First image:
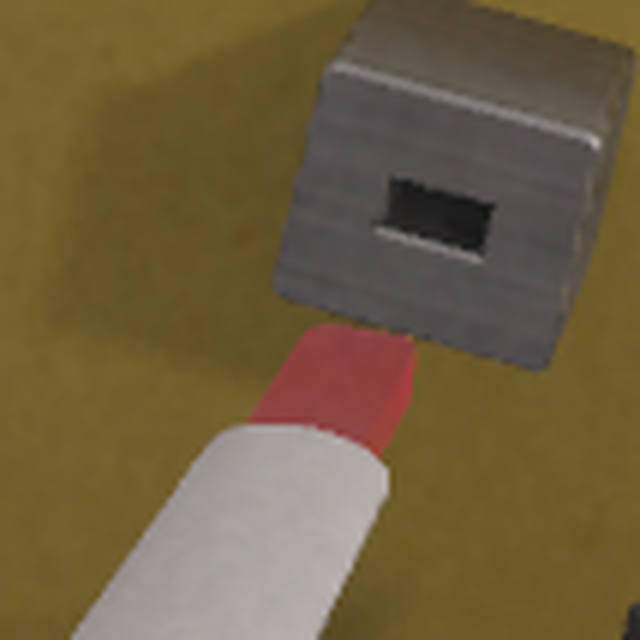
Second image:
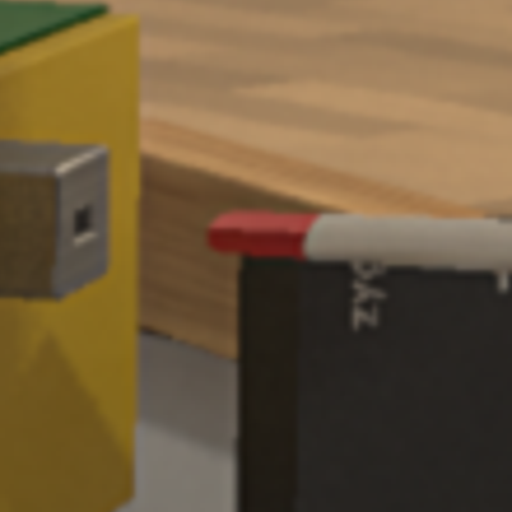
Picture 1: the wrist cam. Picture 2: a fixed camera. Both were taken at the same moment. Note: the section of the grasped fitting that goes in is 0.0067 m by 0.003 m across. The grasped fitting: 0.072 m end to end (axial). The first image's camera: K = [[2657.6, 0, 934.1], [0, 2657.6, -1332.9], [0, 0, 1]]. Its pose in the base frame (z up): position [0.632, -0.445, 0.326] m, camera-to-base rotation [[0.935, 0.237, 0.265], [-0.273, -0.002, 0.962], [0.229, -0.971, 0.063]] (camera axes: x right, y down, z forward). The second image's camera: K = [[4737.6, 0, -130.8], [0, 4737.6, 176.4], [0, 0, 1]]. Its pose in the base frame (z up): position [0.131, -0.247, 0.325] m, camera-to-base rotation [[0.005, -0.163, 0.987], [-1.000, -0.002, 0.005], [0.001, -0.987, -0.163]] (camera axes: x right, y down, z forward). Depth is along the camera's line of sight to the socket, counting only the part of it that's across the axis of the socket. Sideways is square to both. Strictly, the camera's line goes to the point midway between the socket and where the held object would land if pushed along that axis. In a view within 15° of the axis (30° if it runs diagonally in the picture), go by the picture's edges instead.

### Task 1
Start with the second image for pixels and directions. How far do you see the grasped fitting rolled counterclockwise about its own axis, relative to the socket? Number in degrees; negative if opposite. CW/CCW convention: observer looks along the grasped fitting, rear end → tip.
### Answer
8
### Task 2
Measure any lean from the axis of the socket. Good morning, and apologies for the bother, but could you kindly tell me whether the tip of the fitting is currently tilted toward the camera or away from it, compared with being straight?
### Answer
Away
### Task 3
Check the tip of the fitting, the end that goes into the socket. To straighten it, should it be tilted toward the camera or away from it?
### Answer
Toward the camera
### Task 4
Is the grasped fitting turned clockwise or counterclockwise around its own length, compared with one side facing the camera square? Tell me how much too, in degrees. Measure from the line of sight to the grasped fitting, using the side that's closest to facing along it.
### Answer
Unclear from this view: probably between 10 deg clockwise and 27 deg counterclockwise. I'd look again from closer, or from another side.
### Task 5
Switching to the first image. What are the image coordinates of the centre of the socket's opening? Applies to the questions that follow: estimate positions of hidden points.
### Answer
(434, 218)
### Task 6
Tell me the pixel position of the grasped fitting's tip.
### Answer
(367, 350)
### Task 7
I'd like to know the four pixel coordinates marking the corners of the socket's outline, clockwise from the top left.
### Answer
(389, 179), (491, 208), (479, 258), (377, 229)
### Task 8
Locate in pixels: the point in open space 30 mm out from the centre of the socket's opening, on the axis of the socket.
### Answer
(292, 495)
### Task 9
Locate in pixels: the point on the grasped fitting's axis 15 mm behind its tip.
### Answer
(281, 494)
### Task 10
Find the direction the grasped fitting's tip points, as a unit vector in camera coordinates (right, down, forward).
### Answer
[0.10, 0.11, 0.99]
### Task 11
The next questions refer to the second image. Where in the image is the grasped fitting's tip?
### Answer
(214, 231)
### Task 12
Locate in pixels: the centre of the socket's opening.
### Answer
(84, 222)
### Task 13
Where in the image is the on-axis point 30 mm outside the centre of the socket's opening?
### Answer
(335, 239)
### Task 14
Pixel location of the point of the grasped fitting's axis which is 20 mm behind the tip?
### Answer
(382, 239)
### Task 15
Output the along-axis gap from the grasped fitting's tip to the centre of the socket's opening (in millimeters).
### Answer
16 mm
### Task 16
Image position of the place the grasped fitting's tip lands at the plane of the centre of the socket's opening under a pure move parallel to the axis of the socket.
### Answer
(84, 223)
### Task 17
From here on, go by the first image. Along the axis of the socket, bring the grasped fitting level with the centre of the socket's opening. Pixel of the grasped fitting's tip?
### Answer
(434, 219)
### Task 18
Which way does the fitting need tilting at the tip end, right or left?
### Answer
Left
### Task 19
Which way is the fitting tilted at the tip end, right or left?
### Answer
Right
